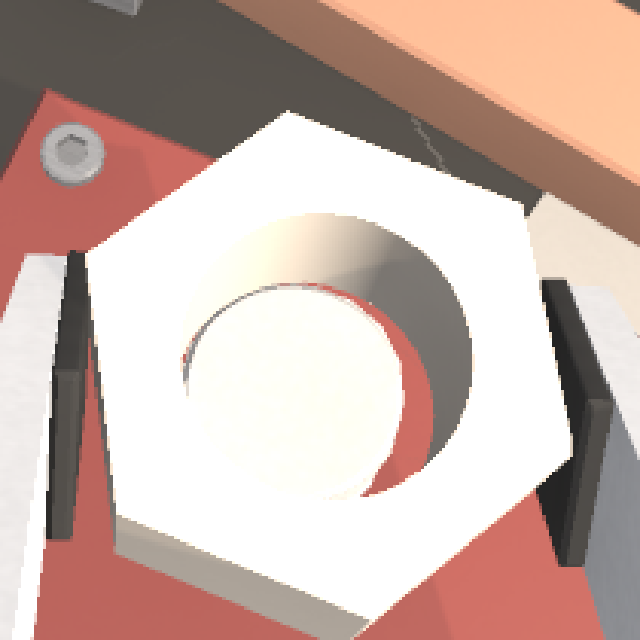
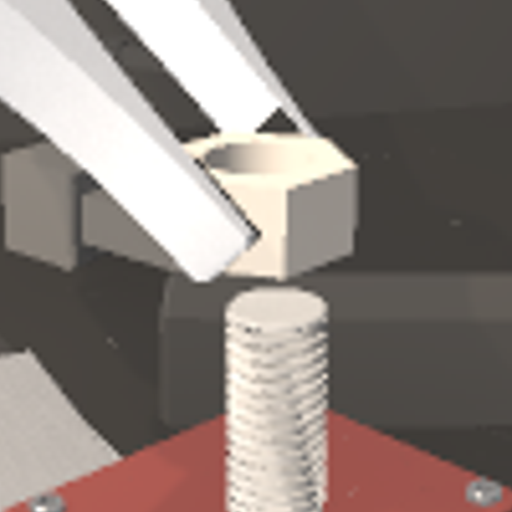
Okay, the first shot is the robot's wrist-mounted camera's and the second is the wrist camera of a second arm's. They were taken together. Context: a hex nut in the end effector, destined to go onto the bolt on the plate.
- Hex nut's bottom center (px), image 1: [302, 408]
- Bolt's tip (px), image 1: [293, 389]
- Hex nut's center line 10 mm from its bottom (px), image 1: [320, 368]
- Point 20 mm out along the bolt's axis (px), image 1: [326, 306]
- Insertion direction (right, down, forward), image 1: [-0.07, 0.37, 0.93]
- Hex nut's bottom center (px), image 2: [257, 244]
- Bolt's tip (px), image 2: [277, 306]
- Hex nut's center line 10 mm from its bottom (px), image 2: [257, 181]
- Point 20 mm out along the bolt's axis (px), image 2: [279, 181]
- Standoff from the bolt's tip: 9.4 mm
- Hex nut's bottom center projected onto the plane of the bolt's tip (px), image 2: [256, 301]
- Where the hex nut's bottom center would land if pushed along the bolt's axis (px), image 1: [288, 441]
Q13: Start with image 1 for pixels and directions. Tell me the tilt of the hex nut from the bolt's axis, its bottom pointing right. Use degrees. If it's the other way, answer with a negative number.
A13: 0
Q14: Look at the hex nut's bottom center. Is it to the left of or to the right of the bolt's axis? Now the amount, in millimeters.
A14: Left, 0.4 mm
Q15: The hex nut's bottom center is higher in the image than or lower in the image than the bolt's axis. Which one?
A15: Lower
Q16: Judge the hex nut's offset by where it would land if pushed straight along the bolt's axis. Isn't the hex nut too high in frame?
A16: No
